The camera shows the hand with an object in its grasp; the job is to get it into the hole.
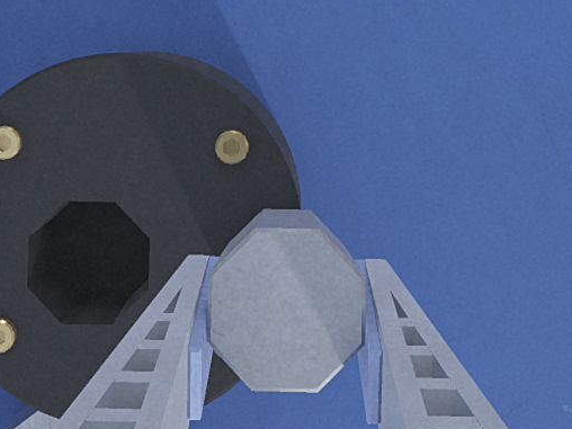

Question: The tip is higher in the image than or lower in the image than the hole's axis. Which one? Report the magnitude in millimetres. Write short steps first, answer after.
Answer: Tip at (285, 267), hole at (88, 262)
Gap along the axis ≈ 3.2 mm
Pushed straight in, it lands at (286, 264)
Its miss has a component of 1.1 px down in the image
Scale that way ≈ 5.02 px/mm
Offset = 1.1 / 5.02 = 0.2 mm
Answer: 0.2 mm lower

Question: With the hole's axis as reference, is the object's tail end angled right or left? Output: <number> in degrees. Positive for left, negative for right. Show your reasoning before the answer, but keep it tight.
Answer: Tip at (285, 267)
50 mm back along its center line: (286, 304)
If it were straight, that would be at (284, 343)
The difference has a component of 2.0 px right
At about 6.71 px/mm, that's 2.0 / 6.71 = 0.3 mm
Its tail end leans asin(0.3 / 50) = 0° that way
Answer: 0

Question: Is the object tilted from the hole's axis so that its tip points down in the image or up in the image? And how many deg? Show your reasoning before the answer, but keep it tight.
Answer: Tip at (285, 267)
50 mm back along its center line: (286, 304)
If it were straight, that would be at (284, 343)
The difference has a component of 38.5 px up in the image
At about 6.8 px/mm, that's 38.5 / 6.8 = 5.7 mm
Its tail end leans asin(5.7 / 50) = 7° that way, so its tip points down in the image
Answer: 7° down
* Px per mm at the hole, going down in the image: 5.0
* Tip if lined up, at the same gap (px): (85, 266)
